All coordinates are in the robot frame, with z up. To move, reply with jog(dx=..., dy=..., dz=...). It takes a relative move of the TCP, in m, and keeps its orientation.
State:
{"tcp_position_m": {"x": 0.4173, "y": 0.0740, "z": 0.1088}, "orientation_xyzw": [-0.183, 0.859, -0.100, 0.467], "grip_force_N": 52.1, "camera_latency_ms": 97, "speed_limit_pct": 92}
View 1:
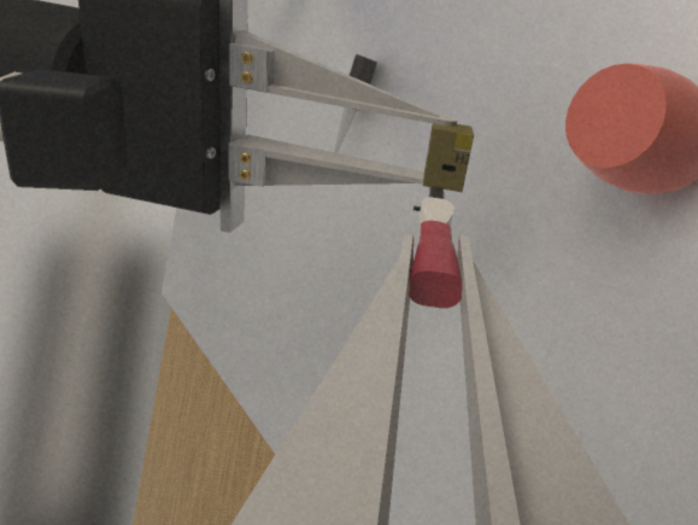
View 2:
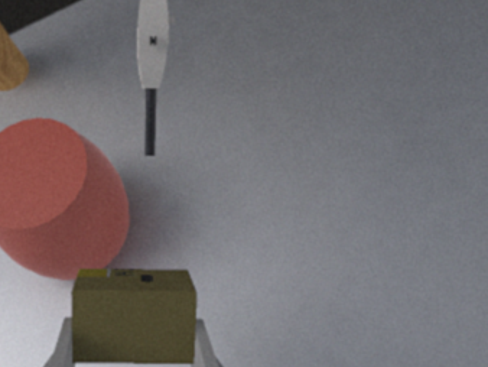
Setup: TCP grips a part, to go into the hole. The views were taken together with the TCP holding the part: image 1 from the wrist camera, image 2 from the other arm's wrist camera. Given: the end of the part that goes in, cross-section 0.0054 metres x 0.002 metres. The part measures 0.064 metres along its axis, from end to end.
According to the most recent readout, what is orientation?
[-0.183, 0.859, -0.100, 0.467]
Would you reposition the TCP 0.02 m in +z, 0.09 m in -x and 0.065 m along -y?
jog(dx=-0.0900, dy=-0.0650, dz=0.0200)
